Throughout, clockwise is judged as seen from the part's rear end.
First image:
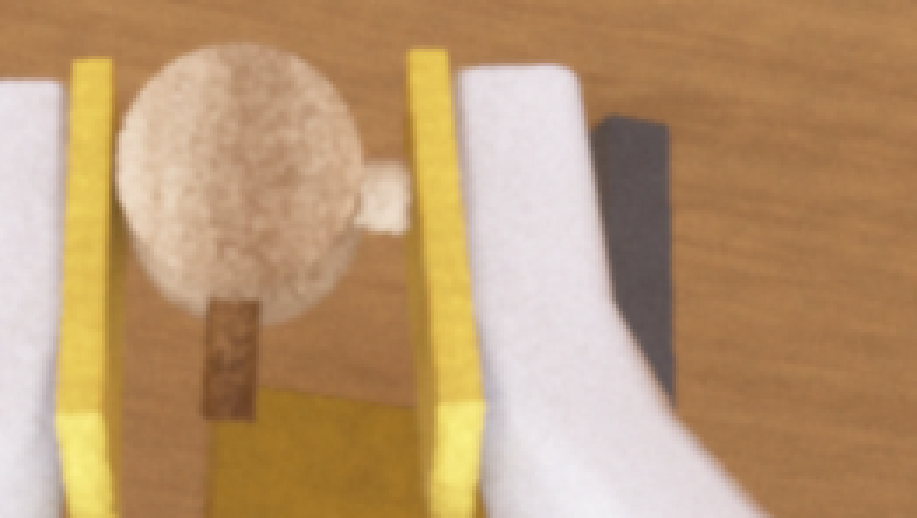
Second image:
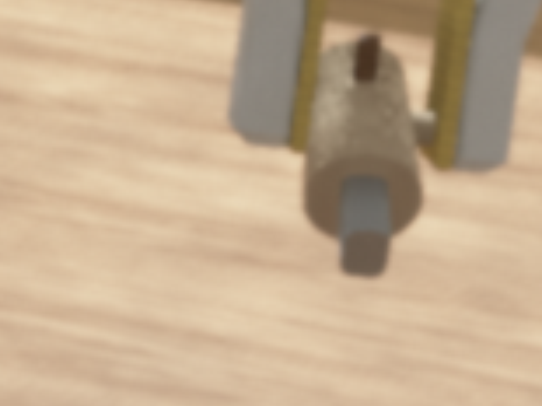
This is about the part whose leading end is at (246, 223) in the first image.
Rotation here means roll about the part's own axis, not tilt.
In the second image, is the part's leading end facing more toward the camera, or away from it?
toward

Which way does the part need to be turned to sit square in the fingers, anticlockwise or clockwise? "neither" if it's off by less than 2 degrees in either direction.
anticlockwise
